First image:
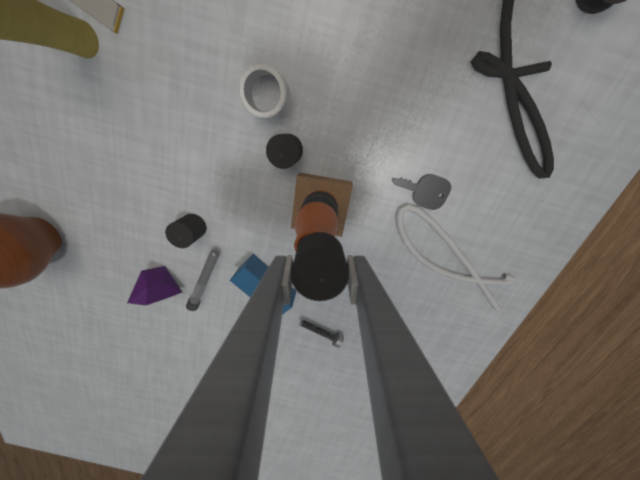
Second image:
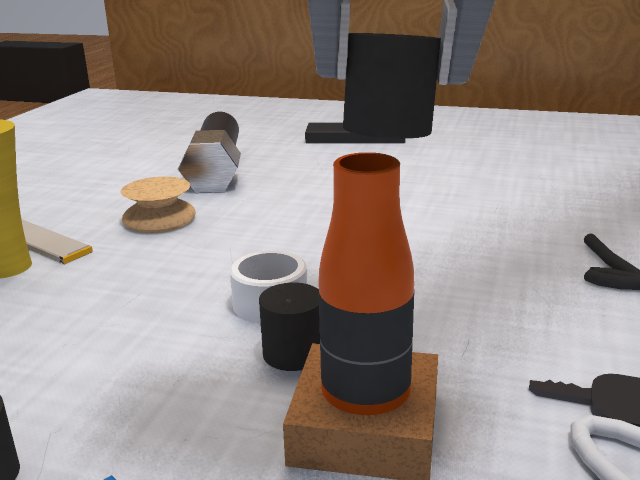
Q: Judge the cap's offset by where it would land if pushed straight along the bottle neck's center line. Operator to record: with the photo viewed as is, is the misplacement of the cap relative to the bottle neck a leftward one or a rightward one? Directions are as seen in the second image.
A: Rightward
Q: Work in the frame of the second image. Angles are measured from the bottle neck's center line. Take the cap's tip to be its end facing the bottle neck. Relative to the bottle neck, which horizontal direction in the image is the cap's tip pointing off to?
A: Left
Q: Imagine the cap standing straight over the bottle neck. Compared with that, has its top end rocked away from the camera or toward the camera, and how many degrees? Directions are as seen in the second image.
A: Away from the camera, 7 degrees.
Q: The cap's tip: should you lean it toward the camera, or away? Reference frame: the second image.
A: away
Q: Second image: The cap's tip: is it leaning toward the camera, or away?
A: toward
